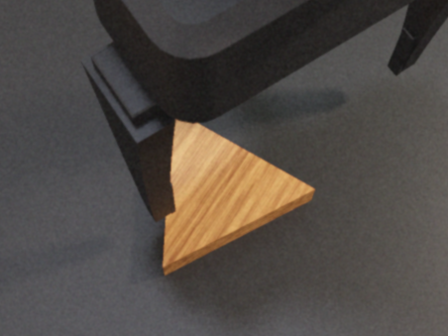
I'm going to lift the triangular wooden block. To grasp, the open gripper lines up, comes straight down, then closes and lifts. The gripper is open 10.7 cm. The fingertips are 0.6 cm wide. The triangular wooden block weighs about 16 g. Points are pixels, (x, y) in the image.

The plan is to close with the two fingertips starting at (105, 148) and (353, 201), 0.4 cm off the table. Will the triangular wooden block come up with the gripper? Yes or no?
Yes
